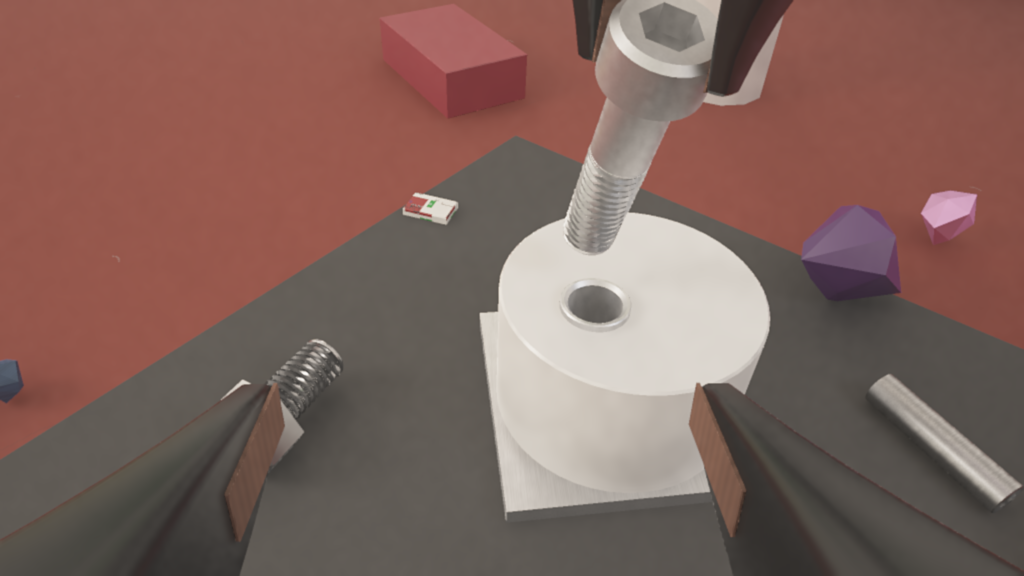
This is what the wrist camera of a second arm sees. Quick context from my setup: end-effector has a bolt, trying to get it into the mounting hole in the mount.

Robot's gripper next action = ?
Swing the bolt's top 9° left and 18° to the far side, pivoting on its bottom. Move the bolt 6.2 mm right and 18.0 mm to the near side. Then push it straight in.
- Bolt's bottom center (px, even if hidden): [588, 234]
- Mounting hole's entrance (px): [595, 300]
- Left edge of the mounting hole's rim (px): [568, 296]
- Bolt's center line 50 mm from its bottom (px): [624, 144]
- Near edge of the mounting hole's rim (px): [593, 320]
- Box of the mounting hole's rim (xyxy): [568, 282, 623, 320]
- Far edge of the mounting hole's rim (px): [598, 282]
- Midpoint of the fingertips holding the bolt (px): [653, 75]
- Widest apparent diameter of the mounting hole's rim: 56 px
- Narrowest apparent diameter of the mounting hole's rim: 37 px
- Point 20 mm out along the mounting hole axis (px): [602, 258]
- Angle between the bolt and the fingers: 32°
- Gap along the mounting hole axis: 16.0 mm
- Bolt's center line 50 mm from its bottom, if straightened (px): [604, 110]
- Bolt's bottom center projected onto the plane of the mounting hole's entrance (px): [583, 267]
